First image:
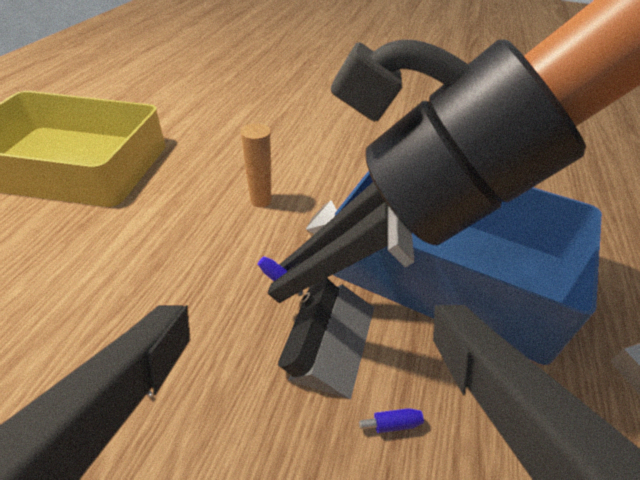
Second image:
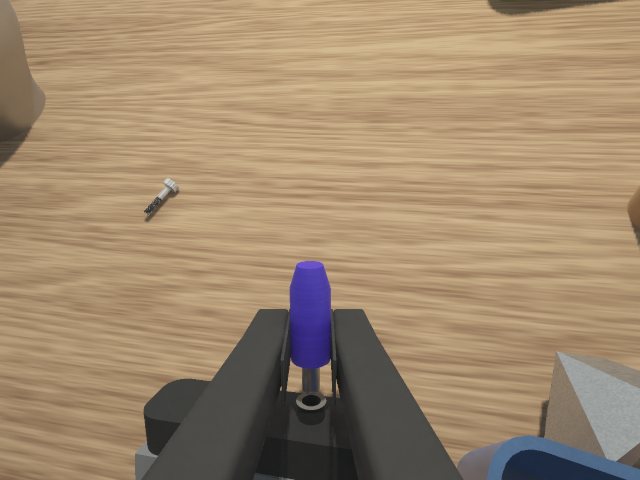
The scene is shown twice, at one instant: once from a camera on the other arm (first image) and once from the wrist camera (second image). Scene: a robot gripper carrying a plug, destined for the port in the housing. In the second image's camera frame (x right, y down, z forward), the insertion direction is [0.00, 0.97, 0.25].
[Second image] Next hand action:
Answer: It's lined up and straight, so push it straight in.
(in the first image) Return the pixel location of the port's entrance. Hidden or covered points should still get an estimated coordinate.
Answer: (305, 297)
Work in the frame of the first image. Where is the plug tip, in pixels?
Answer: (301, 294)
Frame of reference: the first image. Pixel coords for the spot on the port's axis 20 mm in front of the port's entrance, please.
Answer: (285, 281)
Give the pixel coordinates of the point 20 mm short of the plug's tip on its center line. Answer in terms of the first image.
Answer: (282, 278)
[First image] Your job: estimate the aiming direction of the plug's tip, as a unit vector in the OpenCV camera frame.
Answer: [0.70, 0.64, 0.32]
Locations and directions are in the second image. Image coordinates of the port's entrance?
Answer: (311, 400)
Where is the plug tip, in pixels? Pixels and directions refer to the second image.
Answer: (311, 390)
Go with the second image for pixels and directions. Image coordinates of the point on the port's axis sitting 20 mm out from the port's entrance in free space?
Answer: (310, 341)
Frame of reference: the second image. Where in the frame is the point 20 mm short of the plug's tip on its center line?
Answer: (310, 330)
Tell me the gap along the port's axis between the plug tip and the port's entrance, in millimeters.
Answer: 4
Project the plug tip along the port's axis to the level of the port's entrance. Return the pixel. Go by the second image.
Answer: (311, 401)
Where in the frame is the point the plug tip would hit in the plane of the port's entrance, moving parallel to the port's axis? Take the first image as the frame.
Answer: (305, 297)
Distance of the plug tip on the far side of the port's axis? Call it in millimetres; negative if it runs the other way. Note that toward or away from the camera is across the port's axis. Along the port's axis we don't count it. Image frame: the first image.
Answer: 0
